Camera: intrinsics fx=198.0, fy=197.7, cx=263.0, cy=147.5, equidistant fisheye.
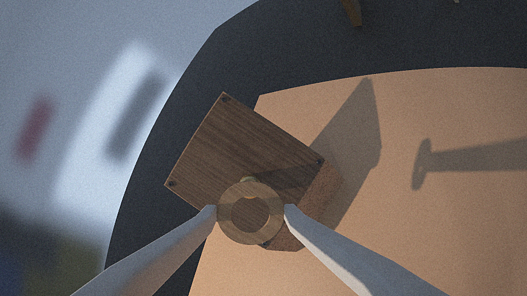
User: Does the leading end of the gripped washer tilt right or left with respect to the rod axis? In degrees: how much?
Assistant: Unclear from this view: somewhere between 10° left and 18° right. A closer look or another angle would help.
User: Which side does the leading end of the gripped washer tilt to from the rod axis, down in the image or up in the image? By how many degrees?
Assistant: Unclear from this view: probably between 20° up and 8° down. I'd look again from closer, or from another side.
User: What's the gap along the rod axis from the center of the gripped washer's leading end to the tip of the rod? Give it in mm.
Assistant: Hard to tell when looking along the axis: about 30 to 49 mm. A look from the side would help.
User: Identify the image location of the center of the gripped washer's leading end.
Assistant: [250, 213]
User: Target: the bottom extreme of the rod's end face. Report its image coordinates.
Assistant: [249, 197]
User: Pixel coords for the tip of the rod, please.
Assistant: [249, 188]
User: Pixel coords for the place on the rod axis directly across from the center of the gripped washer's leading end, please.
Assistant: [249, 198]
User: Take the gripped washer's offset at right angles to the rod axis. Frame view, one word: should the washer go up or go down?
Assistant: up
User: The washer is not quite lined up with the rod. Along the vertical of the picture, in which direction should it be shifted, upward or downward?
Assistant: Upward
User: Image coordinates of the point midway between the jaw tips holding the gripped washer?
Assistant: [250, 213]
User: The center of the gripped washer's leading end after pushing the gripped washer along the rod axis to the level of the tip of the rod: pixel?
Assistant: [250, 199]
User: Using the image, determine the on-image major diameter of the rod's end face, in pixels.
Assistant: 19 px
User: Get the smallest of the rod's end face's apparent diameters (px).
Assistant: 18 px
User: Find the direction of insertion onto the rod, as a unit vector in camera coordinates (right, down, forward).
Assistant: [-0.07, 0.03, 1.00]
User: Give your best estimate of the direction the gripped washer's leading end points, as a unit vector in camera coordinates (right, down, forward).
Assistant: [-0.08, 0.03, 1.00]
